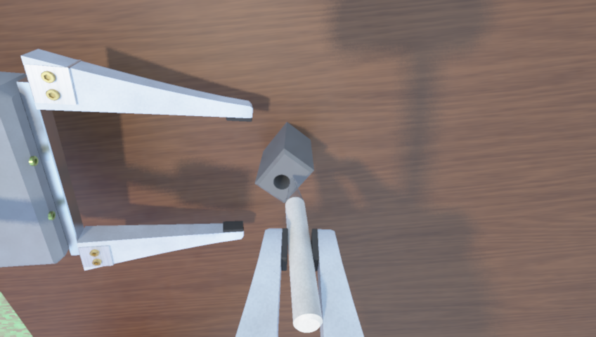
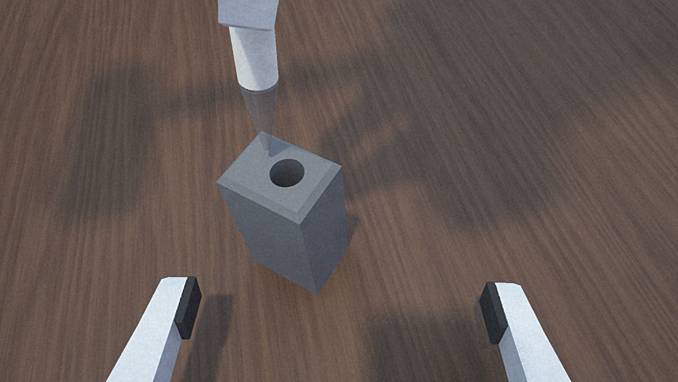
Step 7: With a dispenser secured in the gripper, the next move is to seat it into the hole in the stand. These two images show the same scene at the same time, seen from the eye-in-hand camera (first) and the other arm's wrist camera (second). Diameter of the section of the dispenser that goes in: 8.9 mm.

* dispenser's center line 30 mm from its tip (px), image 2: (254, 46)
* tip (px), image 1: (292, 178)
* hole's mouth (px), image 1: (281, 182)
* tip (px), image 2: (267, 148)
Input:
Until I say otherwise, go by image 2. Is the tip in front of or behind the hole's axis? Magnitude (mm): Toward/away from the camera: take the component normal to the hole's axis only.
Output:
behind, 6.3 mm
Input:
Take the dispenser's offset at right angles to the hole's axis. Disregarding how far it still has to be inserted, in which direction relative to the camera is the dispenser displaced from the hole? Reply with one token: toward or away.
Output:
away
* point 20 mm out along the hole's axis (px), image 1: (279, 201)
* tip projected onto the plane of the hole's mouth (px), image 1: (292, 175)
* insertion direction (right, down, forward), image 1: [0.00, -0.43, 0.90]
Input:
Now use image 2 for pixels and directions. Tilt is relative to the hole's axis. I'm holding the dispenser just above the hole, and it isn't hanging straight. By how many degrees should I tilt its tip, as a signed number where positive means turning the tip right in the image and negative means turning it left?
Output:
6°
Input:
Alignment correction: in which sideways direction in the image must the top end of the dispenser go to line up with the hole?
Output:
Left
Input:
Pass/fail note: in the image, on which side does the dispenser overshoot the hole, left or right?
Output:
Left
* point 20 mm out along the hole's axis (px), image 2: (273, 119)
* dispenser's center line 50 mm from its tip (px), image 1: (299, 249)
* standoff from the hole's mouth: 4.2 mm
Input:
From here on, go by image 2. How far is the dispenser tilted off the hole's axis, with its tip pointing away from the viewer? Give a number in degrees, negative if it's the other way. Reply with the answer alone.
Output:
-3
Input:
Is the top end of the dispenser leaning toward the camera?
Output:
No
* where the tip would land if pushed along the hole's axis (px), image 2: (269, 158)
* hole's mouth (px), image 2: (286, 172)
